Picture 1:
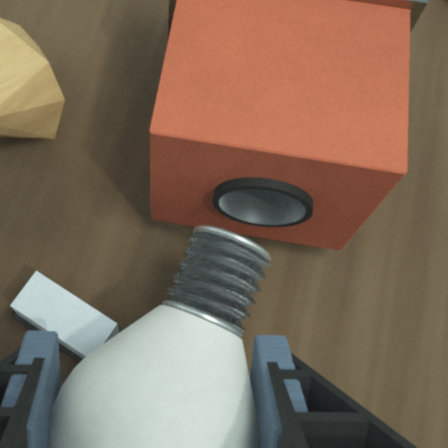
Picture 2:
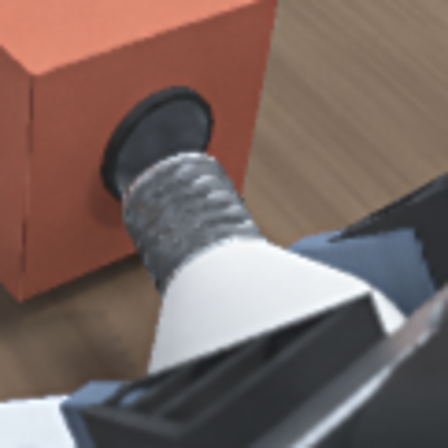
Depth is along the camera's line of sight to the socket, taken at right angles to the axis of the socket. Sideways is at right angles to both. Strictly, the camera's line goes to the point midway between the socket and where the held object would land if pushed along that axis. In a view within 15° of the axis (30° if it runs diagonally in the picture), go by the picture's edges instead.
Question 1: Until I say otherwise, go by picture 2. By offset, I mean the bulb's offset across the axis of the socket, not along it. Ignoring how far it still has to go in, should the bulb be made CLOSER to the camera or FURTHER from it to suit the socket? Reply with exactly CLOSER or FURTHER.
FURTHER

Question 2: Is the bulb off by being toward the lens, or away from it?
Toward the lens, 3.1 mm.

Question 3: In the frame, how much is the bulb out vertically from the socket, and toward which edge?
3.6 mm, toward the bottom edge

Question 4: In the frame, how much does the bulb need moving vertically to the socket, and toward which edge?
3.6 mm, toward the top edge

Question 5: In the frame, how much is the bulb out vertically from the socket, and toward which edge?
3.6 mm, toward the bottom edge

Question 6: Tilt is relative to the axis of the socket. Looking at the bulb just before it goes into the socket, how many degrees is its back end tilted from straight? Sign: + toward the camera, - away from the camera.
+3°

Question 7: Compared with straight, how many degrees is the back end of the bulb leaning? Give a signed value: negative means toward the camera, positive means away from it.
-3°

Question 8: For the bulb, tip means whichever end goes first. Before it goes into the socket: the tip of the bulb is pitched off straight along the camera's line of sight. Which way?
Away from the lens

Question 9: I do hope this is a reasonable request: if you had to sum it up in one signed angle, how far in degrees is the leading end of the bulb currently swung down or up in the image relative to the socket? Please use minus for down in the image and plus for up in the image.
+15°

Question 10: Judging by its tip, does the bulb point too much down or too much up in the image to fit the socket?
up
